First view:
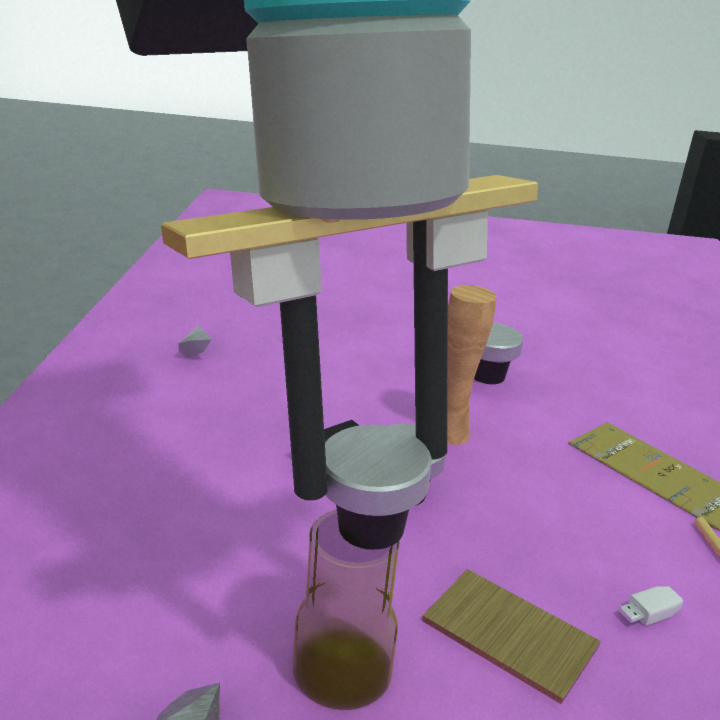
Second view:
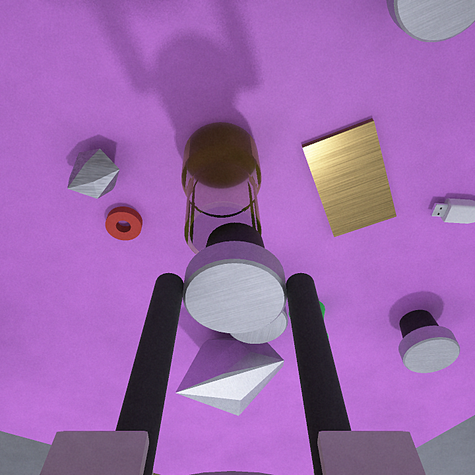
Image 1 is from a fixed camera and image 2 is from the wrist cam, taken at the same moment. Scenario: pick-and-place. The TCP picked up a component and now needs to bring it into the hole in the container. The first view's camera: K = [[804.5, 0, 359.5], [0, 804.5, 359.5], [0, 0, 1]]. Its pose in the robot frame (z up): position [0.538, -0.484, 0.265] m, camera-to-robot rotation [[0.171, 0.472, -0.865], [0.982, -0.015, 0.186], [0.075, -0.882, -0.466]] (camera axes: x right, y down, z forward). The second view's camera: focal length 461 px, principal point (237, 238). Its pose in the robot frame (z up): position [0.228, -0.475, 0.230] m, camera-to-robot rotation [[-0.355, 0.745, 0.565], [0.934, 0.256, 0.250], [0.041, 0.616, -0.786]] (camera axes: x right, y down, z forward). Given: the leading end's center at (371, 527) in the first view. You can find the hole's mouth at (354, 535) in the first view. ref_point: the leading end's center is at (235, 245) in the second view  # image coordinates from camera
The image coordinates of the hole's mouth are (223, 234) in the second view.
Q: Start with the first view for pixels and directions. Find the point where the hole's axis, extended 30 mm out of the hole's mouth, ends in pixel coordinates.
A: (361, 462)
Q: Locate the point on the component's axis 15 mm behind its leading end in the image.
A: (373, 491)
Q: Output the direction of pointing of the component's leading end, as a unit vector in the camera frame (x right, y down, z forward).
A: [-0.04, 0.87, 0.48]
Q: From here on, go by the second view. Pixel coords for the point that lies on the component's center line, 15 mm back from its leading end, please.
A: (235, 271)
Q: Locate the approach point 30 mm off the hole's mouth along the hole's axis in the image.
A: (224, 287)
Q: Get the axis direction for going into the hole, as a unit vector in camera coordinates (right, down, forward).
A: [-0.04, -0.62, 0.79]
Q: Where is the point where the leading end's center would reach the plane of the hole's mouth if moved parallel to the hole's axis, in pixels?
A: (234, 239)
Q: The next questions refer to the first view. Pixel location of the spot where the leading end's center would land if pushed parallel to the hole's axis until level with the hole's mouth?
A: (370, 536)
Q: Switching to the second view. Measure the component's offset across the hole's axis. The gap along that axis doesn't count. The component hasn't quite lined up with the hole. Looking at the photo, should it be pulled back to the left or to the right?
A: It should be pulled back to the left.
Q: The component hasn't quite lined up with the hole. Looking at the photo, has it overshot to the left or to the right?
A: It has overshot to the right.
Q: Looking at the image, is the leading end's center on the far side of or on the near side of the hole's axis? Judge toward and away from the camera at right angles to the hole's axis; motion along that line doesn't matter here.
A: far side
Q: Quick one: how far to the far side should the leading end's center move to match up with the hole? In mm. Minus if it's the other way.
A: -2.7
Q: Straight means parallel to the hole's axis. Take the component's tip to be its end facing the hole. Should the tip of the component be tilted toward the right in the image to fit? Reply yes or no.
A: no
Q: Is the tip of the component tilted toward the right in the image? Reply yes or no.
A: yes
